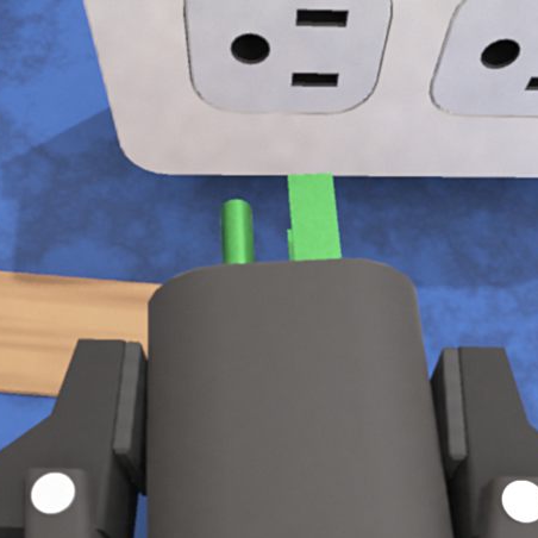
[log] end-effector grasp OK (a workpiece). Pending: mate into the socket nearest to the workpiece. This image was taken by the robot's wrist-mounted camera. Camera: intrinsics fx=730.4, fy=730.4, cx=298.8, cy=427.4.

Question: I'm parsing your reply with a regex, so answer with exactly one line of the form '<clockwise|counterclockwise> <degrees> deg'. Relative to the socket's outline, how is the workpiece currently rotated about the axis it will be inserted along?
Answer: counterclockwise 2 deg
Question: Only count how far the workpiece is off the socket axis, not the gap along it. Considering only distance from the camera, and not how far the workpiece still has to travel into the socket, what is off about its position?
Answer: It is too far from the camera
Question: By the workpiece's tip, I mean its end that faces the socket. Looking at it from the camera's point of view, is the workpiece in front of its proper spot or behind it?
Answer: behind
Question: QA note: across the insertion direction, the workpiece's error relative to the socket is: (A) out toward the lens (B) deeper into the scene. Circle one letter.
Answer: B
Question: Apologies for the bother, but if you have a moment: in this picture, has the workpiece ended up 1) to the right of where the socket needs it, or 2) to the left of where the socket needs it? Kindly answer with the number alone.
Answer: 2
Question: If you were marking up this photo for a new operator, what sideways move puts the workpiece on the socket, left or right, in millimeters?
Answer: Right, 2.8 mm
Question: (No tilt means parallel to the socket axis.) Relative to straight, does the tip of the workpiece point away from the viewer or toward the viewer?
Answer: away
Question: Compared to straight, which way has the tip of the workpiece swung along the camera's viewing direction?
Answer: Away from the camera
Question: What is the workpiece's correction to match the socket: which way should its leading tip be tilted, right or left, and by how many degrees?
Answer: Right, 2 degrees
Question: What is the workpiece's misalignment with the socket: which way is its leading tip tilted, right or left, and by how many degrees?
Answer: Left, 2 degrees
